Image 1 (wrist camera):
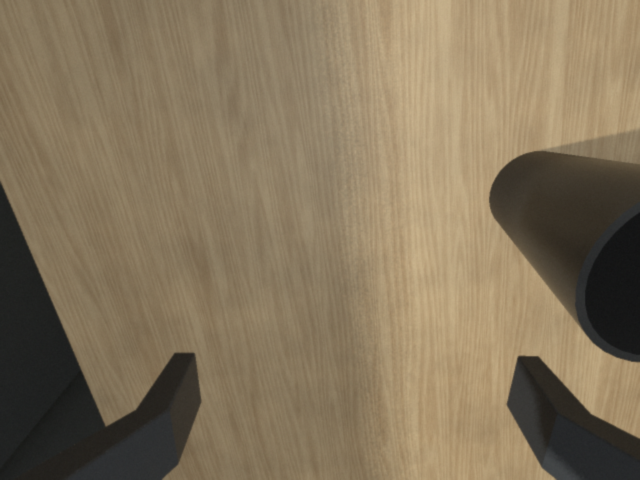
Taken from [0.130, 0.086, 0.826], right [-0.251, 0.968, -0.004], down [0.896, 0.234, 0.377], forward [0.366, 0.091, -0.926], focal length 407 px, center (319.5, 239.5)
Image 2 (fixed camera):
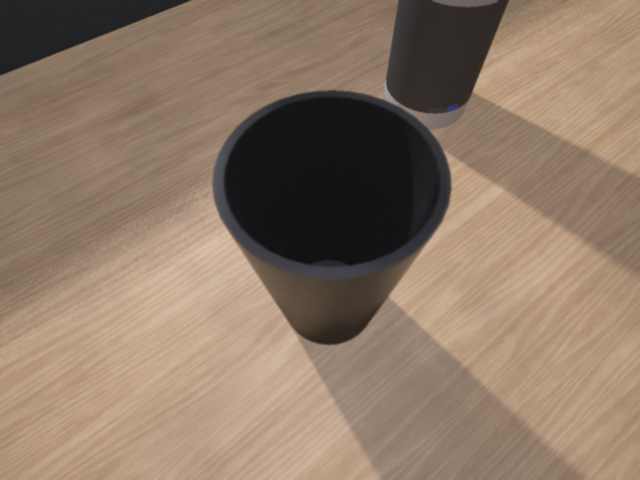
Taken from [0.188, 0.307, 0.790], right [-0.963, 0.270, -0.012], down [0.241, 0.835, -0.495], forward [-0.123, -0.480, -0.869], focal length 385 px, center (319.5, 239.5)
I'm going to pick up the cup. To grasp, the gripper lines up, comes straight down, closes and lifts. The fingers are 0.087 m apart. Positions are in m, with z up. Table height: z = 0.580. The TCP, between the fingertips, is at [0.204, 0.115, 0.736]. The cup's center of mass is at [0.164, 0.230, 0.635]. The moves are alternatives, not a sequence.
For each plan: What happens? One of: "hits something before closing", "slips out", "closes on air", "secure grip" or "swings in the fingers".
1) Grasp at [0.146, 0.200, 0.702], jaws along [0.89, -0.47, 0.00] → closes on air
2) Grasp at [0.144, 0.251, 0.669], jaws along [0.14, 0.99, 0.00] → hits something before closing
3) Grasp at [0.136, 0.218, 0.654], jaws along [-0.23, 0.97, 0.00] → slips out
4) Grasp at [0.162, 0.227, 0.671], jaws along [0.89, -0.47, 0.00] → secure grip
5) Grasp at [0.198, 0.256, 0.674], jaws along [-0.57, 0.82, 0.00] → slips out
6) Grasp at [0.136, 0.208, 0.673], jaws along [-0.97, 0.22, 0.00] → hits something before closing
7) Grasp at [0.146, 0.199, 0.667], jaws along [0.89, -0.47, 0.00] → slips out
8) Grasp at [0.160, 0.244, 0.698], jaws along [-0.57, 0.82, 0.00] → closes on air
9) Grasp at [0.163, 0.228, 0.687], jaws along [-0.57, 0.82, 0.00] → secure grip
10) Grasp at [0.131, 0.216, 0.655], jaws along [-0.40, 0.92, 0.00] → slips out
